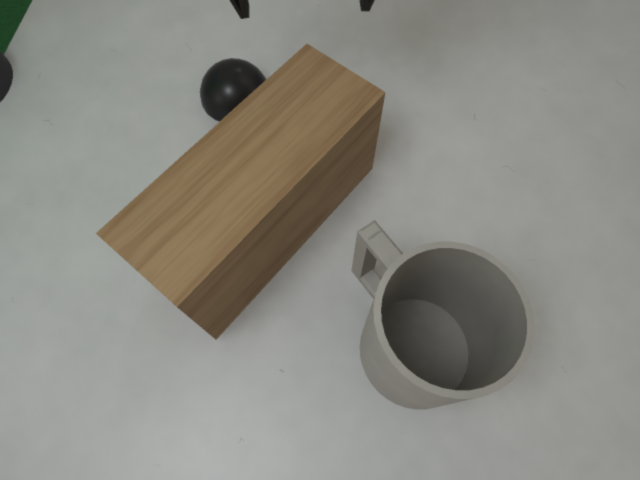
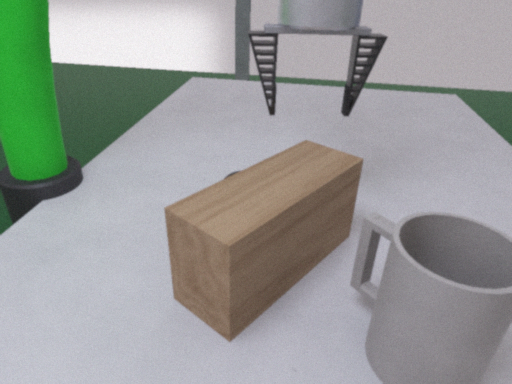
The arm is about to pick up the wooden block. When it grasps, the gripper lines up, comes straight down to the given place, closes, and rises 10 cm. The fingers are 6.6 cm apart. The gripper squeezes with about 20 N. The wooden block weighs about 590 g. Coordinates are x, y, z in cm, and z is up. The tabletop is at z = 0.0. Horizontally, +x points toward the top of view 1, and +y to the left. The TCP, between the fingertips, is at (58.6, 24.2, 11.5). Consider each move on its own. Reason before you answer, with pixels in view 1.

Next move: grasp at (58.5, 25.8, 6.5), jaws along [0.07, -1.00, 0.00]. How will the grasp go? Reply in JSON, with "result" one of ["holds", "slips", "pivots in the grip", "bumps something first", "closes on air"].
Open fingertips: (238, 73) and (332, 67)
Their height above the table: 6.5 cm
Way in: clear.
The fingers overlap it by 2.3 cm from their tips.
They meet a corner or a slope.
That's too steep for friction to hold.
Answer: {"result": "slips"}

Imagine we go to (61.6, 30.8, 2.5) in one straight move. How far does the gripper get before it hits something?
Path of the gripper's tip: (304, 8) to (228, 77)
Height above the table: 11.5 cm to 2.5 cm
Nothing is in the way.
Answer: All the way

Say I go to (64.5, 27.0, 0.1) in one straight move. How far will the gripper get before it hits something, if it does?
Path of the gripper's tip: (304, 8) to (279, 72)
Height above the table: 11.5 cm to 0.1 cm
After 9.9 cm, a finger hits the dome at (237, 68).
Answer: About 9.9 cm

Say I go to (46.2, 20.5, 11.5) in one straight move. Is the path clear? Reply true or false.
Path of the gripper's tip: (304, 8) to (377, 190)
Height above the table: 11.5 cm to 11.5 cm
Nothing is in the way.
Answer: true
